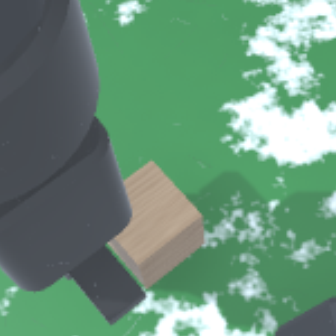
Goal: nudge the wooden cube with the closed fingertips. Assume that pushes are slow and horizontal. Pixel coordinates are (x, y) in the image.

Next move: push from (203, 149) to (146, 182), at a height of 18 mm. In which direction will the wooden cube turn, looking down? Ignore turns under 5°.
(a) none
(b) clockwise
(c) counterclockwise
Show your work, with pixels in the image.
In the image, it goes mostly left.
The center of mass is at (149, 226).
The push's line passes above the center of mass.
Pushing left, above the center of mass, turns it counterclockwise.
Answer: c
